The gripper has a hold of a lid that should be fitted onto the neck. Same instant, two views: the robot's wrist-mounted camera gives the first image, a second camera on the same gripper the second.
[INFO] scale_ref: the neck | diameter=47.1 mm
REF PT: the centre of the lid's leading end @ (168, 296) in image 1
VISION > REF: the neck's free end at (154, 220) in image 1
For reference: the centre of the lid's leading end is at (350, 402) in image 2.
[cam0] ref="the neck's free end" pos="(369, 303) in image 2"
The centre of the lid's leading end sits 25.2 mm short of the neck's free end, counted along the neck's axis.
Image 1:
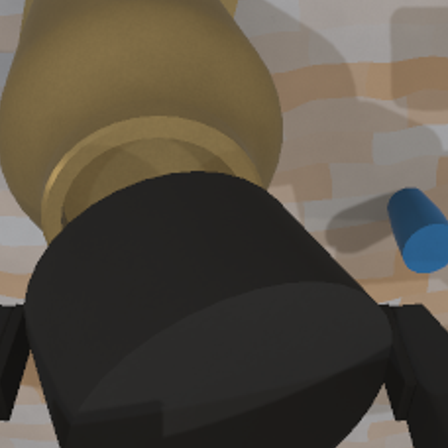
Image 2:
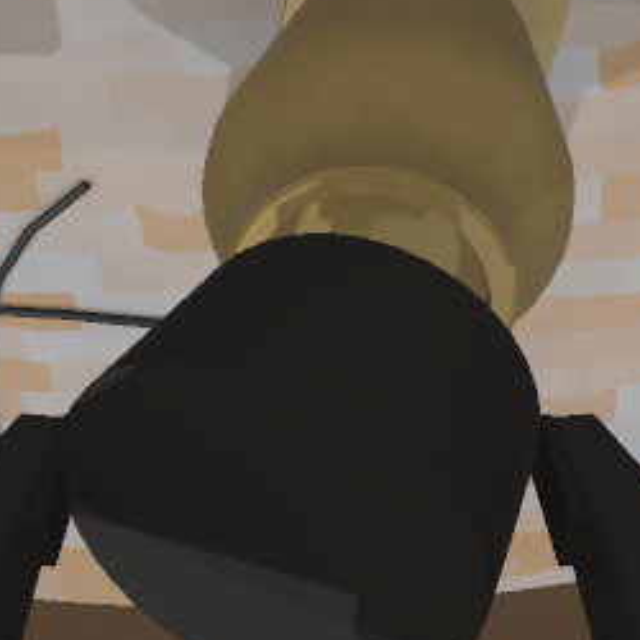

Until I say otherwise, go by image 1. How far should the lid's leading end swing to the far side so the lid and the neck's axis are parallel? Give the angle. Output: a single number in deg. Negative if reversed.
3
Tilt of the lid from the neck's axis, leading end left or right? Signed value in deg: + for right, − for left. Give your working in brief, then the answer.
Leading end at (168, 296)
30 mm back along its center line: (241, 419)
If it were straight, that would be at (194, 427)
The difference has a component of 48.1 px right
At about 7.12 px/mm, that's 48.1 / 7.12 = 6.8 mm
Its tail end leans asin(6.8 / 30) = 13° that way, so its leading end points left
Final answer: -13
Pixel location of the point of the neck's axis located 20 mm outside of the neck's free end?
(165, 279)
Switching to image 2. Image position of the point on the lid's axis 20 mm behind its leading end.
(291, 496)
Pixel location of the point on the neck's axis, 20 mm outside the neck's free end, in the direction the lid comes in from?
(355, 378)
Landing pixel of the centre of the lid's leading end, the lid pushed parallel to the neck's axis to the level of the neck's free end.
(368, 305)
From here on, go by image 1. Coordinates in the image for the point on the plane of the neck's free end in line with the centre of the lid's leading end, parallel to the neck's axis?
(154, 219)
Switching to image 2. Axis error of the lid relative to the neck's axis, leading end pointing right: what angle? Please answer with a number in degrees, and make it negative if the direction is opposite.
13
